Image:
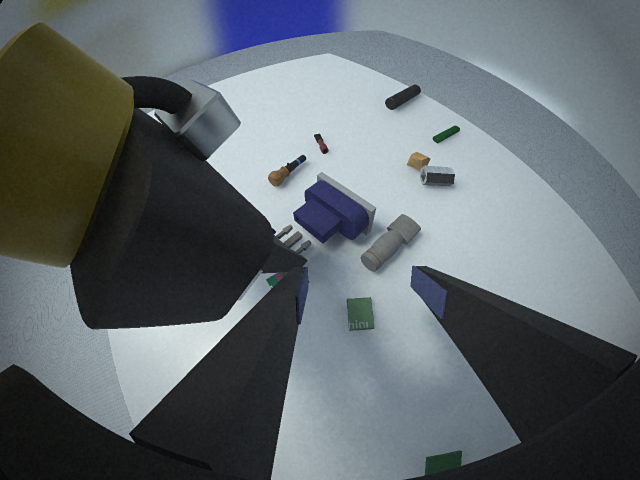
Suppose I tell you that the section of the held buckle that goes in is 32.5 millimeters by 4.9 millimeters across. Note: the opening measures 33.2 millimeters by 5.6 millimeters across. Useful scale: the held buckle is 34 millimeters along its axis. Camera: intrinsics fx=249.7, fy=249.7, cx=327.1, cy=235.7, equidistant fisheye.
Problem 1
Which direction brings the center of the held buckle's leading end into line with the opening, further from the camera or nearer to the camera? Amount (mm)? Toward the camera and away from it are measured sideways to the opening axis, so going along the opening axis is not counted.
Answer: Hard to tell from this view: somewhere between 4.0 mm nearer and 7.0 mm further. A closer look or another angle would help.

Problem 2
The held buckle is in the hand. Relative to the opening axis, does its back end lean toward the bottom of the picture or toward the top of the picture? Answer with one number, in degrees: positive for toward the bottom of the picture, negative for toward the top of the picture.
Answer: 0

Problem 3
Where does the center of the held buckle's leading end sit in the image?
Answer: x=300, y=234

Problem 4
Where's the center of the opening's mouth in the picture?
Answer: x=307, y=228

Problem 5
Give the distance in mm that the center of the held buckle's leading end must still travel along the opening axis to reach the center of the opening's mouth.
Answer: 9.5 mm

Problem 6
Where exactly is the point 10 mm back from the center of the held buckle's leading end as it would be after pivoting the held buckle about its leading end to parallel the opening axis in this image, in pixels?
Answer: x=292, y=240

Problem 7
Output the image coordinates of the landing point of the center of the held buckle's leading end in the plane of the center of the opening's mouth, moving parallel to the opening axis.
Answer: x=307, y=228
